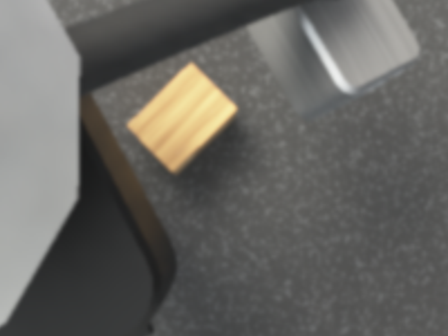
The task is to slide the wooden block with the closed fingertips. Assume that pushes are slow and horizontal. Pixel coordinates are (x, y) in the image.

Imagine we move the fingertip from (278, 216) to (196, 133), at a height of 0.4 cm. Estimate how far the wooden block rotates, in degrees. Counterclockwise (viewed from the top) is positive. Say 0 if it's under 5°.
0
